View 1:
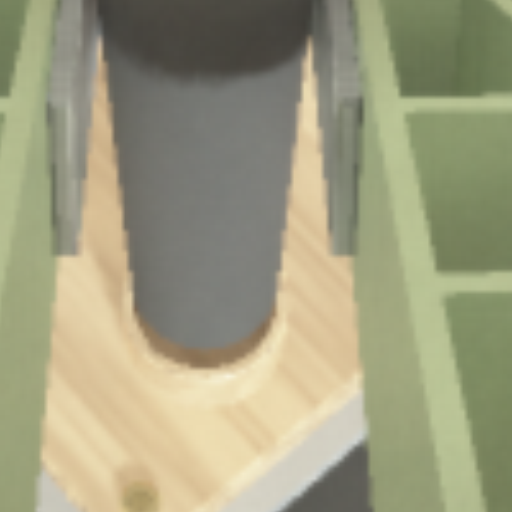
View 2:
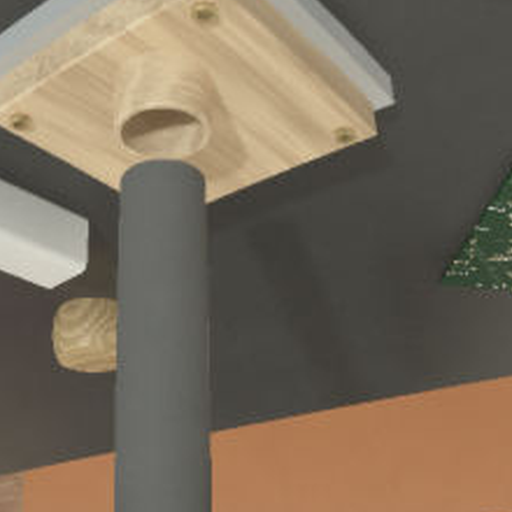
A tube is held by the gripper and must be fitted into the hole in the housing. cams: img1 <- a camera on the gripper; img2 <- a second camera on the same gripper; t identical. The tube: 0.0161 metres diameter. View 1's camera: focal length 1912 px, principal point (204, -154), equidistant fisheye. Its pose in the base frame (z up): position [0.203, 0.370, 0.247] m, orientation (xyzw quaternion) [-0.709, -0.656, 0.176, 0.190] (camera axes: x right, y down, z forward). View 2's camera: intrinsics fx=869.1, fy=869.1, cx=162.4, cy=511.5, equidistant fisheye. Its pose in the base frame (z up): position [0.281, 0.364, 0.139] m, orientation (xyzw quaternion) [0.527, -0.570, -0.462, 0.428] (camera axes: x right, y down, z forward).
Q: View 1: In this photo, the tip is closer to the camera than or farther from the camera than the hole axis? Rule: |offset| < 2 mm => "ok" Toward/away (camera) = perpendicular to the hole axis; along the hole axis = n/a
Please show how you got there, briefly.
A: View 1: tip at (204, 278), hole at (205, 299)
View 2: tip at (162, 182), hole at (162, 133)
Let g be the gap along the axis, d the offset away from view 1's camera, and s the offset to the right in view 1
s ≈ 0.0 mm
In view 1 it looks 2.3 mm out along the axis: 0.28 g + 0.96 d = 2.3
In view 2 it looks 9.5 mm out along the axis: 0.8 g + 0.6 d = 9.5
Solving: g = 12.9 mm, d = -1.4 mm
So: ok
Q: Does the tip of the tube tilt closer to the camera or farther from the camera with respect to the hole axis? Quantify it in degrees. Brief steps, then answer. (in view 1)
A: Tip at (204, 278)
50 mm back along its center line: (204, 106)
If it were straight, that would be at (204, 106)
The difference has a component of 0.0 px closer to the camera
At about 10.85 px/mm, that's 0.0 / 10.85 = 0.0 mm
Its tail end leans asin(0.0 / 50) = 0° that way
So: 0 degrees
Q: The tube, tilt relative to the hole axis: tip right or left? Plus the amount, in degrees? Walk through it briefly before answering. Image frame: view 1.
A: Tip at (204, 278)
50 mm back along its center line: (204, 106)
If it were straight, that would be at (204, 106)
The difference has a component of 0.0 px right
At about 11.76 px/mm, that's 0.0 / 11.76 = 0.0 mm
Its tail end leans asin(0.0 / 50) = 0° that way
So: 0 degrees
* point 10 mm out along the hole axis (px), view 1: (205, 274)
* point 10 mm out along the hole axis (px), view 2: (162, 174)
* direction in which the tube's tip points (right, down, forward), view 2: [0.00, -0.98, 0.21]
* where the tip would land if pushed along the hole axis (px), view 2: (162, 129)
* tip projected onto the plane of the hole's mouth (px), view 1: (204, 311)
